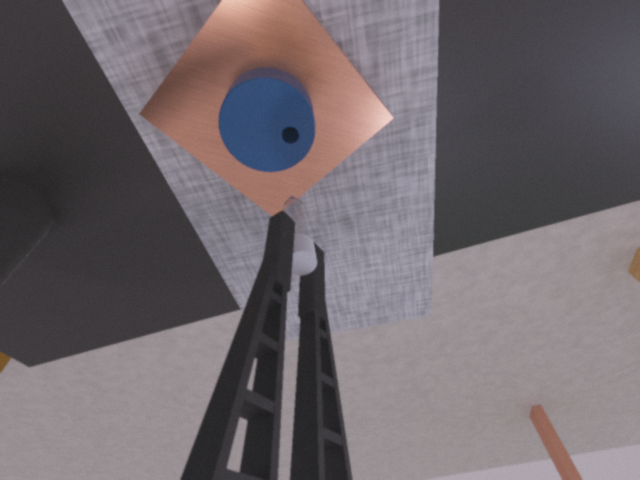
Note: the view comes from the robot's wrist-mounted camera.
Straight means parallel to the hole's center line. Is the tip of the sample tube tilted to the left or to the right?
The tip is tilted to the left.
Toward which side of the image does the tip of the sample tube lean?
Left
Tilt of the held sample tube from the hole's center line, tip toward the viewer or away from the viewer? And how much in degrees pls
3° away
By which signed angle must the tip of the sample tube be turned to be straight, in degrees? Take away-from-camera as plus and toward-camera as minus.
-3°
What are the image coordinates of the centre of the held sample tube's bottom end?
[292, 198]
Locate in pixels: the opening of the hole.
[290, 135]
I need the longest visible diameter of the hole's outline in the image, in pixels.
17
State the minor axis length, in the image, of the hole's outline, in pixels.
17
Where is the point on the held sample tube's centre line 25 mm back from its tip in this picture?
[295, 225]
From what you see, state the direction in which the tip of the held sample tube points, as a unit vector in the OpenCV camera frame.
[-0.12, -0.61, 0.79]
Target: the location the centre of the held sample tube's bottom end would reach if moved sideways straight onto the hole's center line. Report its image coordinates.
[290, 198]
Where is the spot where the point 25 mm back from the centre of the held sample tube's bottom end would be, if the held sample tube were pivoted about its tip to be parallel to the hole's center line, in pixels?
[292, 227]
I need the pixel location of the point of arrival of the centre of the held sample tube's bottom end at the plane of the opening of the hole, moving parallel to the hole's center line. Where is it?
[291, 135]
